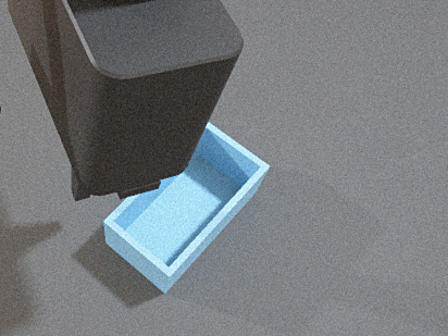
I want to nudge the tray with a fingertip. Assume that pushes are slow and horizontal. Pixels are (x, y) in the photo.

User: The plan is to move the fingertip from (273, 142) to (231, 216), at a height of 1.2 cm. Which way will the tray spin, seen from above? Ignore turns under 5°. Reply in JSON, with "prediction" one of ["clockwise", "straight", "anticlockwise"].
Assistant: {"prediction": "clockwise"}
